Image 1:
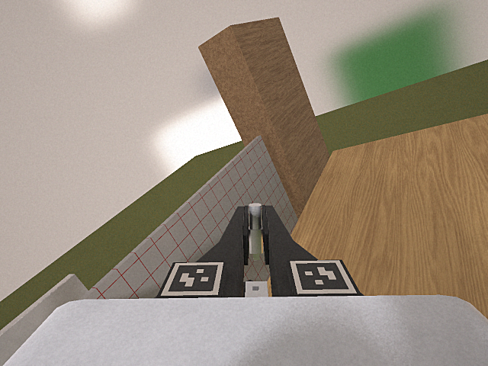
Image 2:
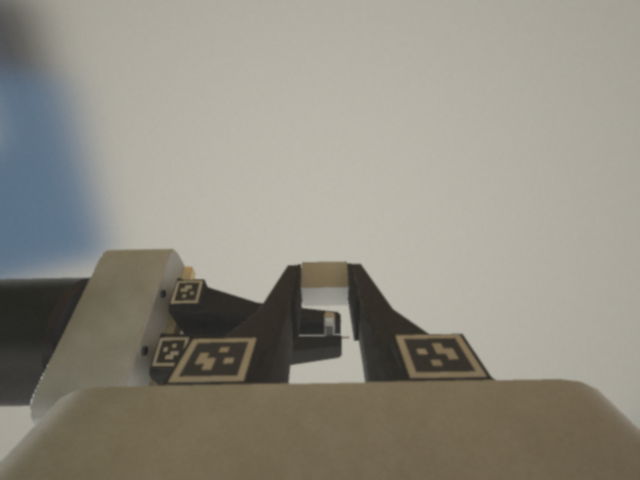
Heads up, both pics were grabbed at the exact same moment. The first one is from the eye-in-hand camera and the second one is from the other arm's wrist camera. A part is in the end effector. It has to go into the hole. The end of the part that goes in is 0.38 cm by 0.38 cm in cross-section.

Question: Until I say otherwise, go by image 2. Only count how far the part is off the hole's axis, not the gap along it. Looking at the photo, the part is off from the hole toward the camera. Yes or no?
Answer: No

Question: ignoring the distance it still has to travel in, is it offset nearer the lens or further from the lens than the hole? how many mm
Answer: further from the lens, 1 mm

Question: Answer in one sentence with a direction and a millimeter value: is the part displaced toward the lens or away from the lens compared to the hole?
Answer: It is displaced 1 mm away from the lens.

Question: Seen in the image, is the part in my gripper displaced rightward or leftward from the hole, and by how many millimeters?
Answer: Leftward, 1 mm

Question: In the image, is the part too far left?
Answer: Yes
